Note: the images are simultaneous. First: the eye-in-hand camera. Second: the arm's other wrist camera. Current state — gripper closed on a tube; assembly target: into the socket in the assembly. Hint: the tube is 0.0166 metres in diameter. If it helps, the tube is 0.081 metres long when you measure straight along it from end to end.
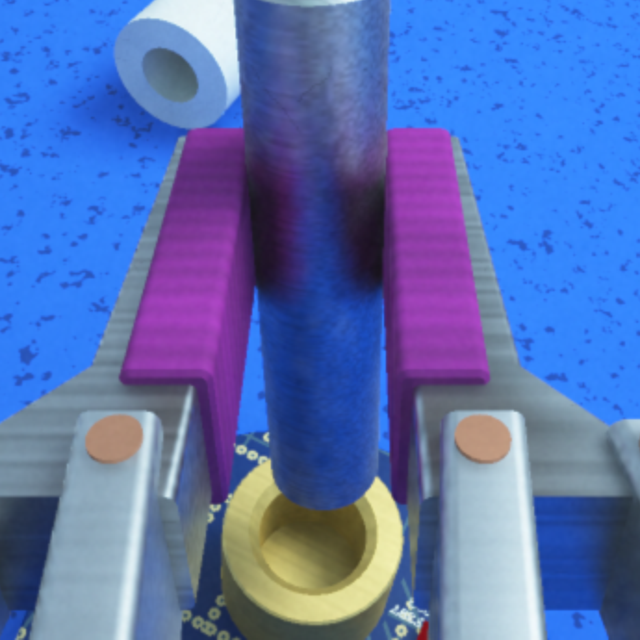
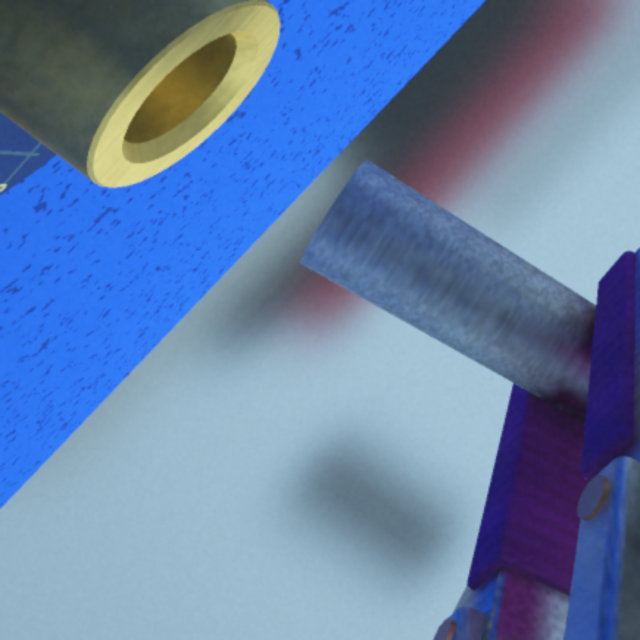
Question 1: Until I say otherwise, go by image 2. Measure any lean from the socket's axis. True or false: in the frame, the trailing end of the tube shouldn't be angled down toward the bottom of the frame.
False

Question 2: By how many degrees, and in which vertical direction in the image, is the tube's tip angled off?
9° down

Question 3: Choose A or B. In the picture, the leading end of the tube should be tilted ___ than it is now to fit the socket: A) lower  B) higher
B

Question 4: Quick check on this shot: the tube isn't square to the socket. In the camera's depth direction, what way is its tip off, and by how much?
Toward the camera, 3°
